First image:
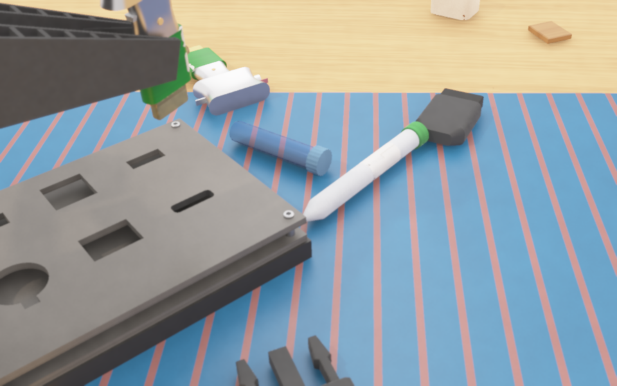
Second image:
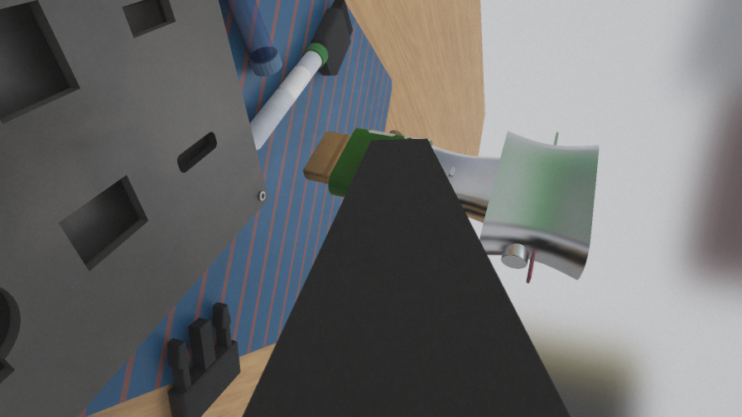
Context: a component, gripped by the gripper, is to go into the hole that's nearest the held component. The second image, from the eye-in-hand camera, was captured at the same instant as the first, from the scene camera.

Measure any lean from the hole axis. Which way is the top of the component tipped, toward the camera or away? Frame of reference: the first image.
toward
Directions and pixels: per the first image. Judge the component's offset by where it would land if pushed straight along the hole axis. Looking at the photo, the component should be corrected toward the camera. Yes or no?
Yes
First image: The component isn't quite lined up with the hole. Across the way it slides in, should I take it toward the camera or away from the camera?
toward
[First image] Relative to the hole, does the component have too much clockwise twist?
No.
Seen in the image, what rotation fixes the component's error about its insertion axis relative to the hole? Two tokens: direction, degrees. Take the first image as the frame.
clockwise 16
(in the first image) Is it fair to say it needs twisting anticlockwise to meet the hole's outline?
No
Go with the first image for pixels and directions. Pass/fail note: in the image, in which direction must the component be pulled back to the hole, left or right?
Right
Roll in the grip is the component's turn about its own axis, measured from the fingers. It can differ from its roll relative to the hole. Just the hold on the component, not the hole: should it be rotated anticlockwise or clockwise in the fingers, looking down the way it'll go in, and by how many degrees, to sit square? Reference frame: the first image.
Clockwise, 16°
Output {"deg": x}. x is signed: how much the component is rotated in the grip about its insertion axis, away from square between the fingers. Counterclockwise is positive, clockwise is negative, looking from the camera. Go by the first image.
{"deg": 16}
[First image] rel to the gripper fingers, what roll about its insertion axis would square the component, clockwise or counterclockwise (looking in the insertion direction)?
clockwise
